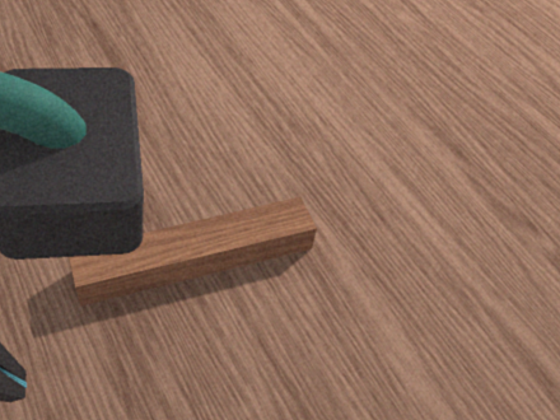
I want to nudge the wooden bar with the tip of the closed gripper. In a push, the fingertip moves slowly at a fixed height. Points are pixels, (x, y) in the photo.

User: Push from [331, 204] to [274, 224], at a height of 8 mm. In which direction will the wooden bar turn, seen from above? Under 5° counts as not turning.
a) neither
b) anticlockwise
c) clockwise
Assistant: a
